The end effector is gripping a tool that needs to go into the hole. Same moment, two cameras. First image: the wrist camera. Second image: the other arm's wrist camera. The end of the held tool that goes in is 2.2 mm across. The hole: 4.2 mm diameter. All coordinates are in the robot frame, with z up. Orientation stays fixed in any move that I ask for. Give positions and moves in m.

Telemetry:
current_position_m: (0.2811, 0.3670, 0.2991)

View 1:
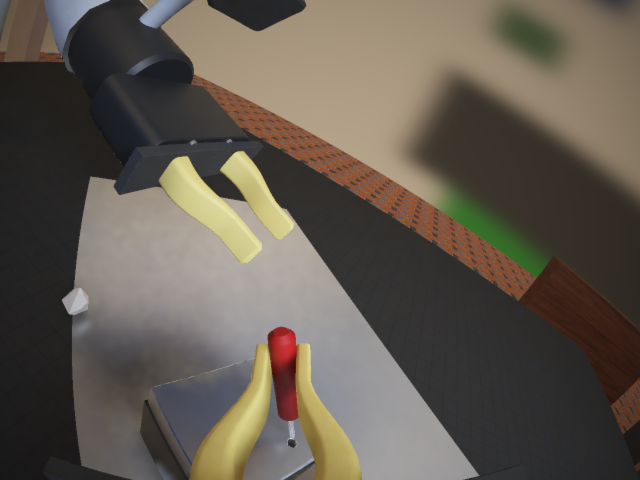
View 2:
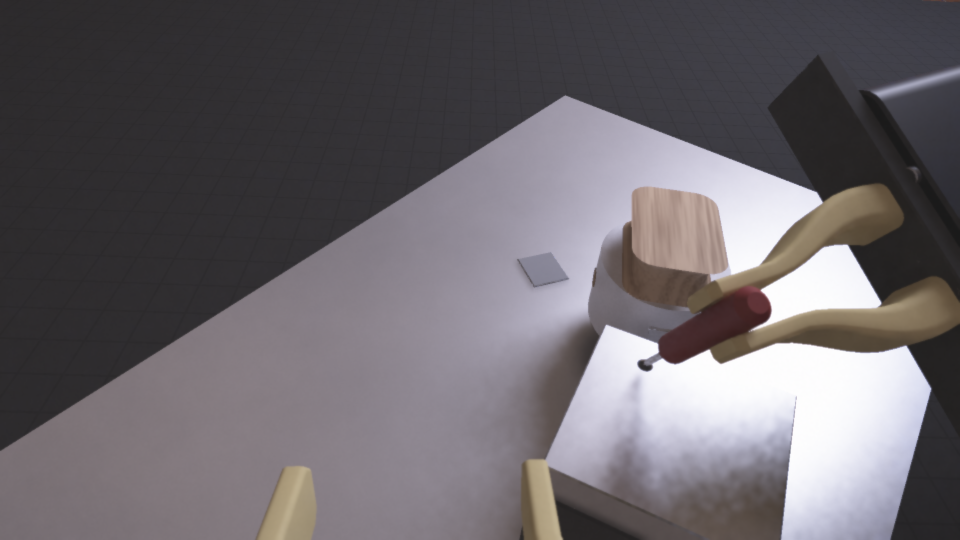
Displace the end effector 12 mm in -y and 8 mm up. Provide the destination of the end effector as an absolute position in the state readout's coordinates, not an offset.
(0.2811, 0.3550, 0.3071)
